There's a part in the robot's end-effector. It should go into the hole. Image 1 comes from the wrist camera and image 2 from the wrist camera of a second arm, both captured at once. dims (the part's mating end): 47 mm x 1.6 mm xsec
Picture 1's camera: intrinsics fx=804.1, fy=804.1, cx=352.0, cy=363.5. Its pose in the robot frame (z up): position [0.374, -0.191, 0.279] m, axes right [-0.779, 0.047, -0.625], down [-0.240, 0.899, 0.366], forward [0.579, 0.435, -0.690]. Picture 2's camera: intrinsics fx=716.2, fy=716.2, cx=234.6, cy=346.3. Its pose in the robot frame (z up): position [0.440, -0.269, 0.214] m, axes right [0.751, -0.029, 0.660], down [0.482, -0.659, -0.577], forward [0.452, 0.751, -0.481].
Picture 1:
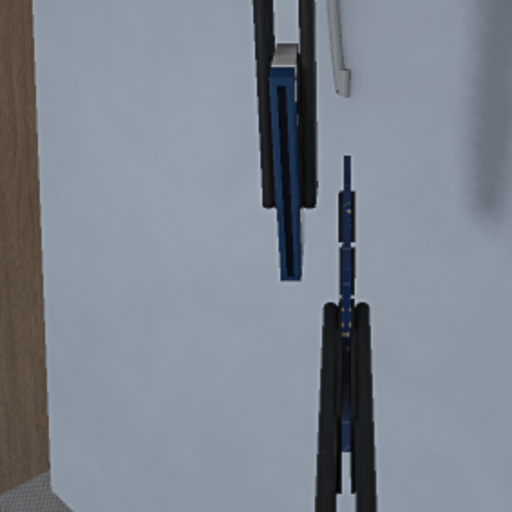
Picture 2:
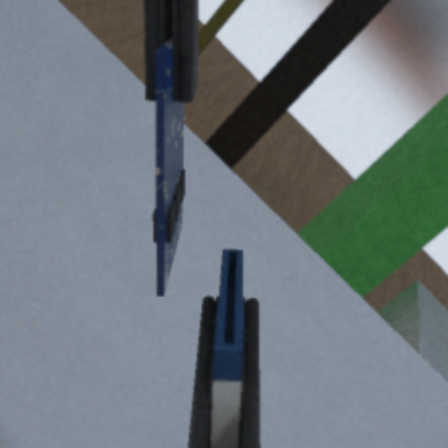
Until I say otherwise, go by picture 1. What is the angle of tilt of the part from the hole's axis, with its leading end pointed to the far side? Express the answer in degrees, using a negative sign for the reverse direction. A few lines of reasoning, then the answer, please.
If it were straight, the part would be seen about 30° from end-on
It's seen about 32° from end-on
Its tail end leans 32 - 30 = 2° to the far side, so its leading end points to the near side
=> -2

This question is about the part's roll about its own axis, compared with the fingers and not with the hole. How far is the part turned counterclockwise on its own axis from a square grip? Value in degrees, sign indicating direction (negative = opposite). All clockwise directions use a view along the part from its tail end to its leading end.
0

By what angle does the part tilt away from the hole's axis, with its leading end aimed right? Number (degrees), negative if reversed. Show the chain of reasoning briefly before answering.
Leading end at [347, 246]
30 mm back along its center line: [346, 322]
If it were straight, that would be at [347, 319]
The difference has a component of 0.2 px left
At about 4.76 px/mm, that's 0.2 / 4.76 = 0.0 mm
Its tail end leans asin(0.0 / 30) = 0° that way
=> 0

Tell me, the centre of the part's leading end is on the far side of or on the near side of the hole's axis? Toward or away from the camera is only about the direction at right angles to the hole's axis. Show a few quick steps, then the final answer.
Picture 1: leading end at [347, 246], hole at [286, 188]
Picture 2: leading end at [171, 256], hole at [231, 291]
Let g be the gap along the axis, d the offset away from picture 1's camera, and s the offset to the right in picture 1
s ≈ 15.0 mm
In picture 1 it looks 11.3 mm out along the axis: 0.45 g + 0.89 d - 0.08 s = 11.3
In picture 2 it looks 7.2 mm out along the axis: 0.91 g + 0.4 d + 0.03 s = 7.2
Solving: g = 1.6 mm, d = 13.2 mm
=> far side
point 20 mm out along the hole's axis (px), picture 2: [235, 198]
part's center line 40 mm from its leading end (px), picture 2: [172, 68]
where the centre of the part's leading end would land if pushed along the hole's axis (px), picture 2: [171, 262]
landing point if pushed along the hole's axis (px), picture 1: [347, 243]

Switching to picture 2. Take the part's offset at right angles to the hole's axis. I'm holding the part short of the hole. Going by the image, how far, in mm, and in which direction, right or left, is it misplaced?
13.3 mm, left

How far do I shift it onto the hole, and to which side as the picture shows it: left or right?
13.3 mm to the right
